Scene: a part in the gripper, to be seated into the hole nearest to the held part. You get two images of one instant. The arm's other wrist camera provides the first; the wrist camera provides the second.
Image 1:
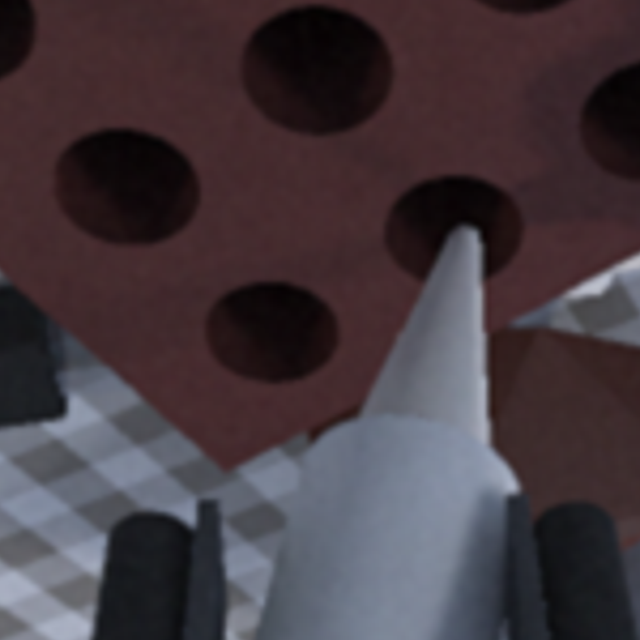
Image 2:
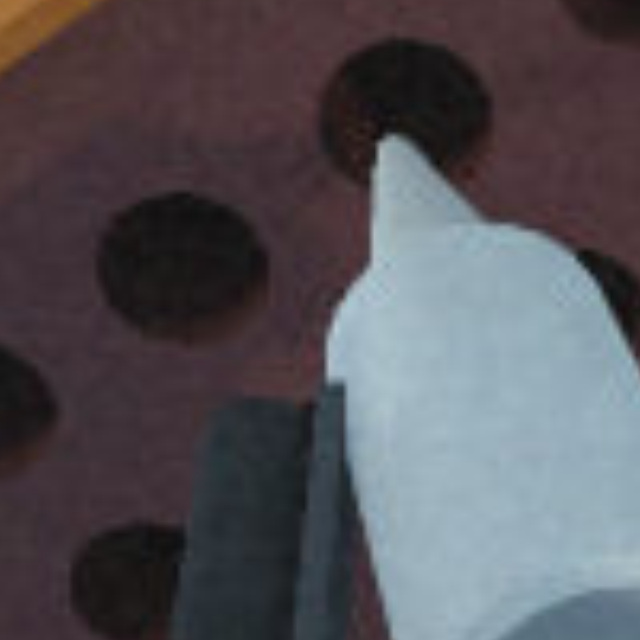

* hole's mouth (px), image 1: [454, 232]
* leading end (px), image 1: [465, 237]
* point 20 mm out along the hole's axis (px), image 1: [466, 387]
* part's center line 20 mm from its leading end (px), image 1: [430, 398]
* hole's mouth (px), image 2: [406, 121]
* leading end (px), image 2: [393, 151]
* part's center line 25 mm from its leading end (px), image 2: [454, 312]
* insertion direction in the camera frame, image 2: [-0.08, -0.47, 0.88]
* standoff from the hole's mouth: 2.4 mm
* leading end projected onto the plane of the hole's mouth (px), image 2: [395, 137]
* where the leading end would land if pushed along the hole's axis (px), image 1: [463, 221]
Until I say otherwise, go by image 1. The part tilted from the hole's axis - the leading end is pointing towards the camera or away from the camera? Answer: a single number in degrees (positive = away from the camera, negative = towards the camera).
0
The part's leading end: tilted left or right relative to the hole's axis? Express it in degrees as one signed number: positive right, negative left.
11
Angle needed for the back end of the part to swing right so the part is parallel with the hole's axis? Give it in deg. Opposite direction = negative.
11
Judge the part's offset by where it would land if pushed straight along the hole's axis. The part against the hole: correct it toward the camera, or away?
away
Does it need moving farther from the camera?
Yes.
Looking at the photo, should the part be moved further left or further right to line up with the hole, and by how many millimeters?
Further left, 0.9 mm
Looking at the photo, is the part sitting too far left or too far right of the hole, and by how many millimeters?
Too far right, 0.9 mm
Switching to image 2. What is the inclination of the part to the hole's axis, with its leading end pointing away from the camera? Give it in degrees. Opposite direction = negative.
3
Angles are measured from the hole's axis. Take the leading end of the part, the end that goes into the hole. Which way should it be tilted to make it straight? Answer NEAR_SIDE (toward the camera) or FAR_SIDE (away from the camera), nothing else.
NEAR_SIDE
